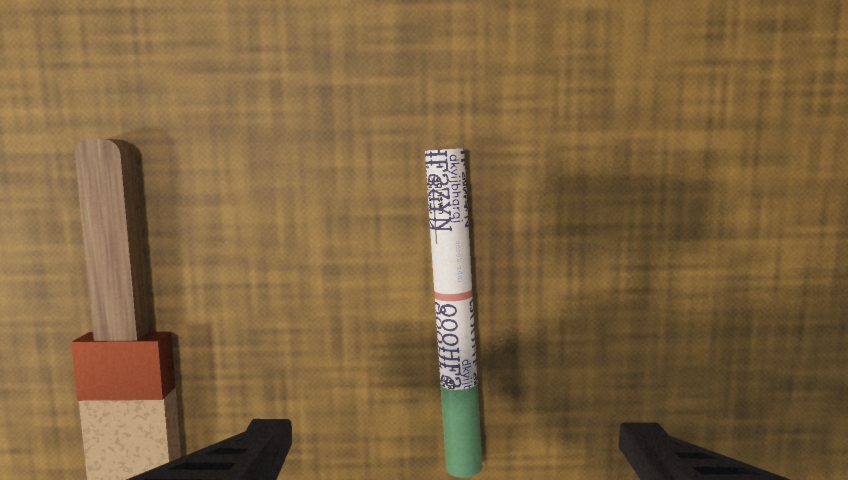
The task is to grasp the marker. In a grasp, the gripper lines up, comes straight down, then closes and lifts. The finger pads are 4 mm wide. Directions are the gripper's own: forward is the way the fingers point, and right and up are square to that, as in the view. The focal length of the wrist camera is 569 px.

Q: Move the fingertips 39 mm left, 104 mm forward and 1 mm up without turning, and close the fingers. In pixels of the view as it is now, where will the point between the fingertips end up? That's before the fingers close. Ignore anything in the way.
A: (346, 309)

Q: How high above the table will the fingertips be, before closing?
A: 10 mm

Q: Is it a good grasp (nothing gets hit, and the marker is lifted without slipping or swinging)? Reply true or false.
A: false
